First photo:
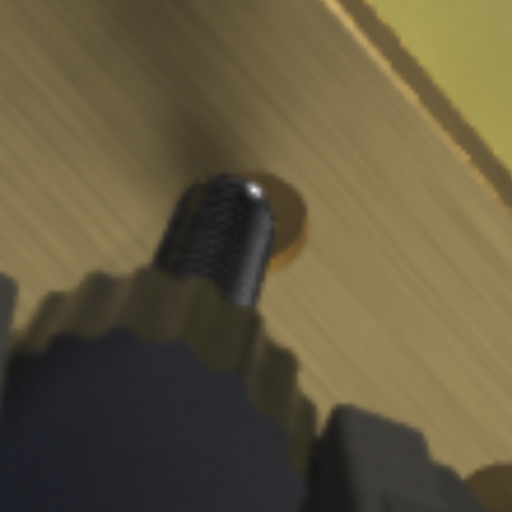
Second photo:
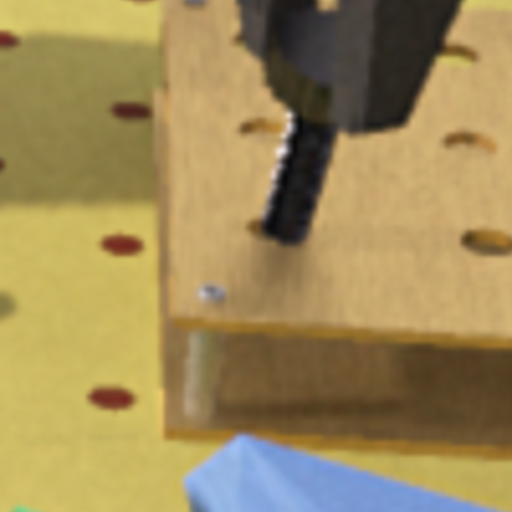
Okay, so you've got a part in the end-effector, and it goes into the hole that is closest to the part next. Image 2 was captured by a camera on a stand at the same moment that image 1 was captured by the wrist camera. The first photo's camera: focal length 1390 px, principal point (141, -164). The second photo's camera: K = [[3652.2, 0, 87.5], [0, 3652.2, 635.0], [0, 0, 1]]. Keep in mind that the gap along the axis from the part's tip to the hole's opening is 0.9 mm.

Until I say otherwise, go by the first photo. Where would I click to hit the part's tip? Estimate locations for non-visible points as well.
(226, 221)
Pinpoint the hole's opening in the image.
(252, 225)
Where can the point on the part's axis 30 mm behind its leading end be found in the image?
(143, 450)
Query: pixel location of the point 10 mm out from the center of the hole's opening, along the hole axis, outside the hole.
(262, 295)
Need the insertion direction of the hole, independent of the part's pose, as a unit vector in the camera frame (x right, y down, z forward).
[0.01, -0.22, 0.97]
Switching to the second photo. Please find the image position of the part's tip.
(283, 230)
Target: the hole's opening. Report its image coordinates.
(275, 229)
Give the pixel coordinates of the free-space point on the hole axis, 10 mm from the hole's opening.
(281, 170)
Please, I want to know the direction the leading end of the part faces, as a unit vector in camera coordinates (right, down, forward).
[-0.19, 0.69, 0.70]
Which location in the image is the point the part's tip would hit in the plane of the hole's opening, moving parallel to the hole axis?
(283, 236)
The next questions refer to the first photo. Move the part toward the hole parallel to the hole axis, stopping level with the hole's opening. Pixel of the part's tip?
(225, 215)
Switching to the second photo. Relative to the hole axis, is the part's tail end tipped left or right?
right
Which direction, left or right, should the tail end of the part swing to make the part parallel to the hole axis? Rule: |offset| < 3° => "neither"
left
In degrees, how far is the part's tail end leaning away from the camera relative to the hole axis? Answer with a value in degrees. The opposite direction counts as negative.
-10
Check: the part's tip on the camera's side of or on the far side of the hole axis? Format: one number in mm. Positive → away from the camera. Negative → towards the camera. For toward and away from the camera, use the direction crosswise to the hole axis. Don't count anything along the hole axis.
-1.8
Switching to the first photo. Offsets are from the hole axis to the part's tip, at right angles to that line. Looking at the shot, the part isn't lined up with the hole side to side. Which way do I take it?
Right
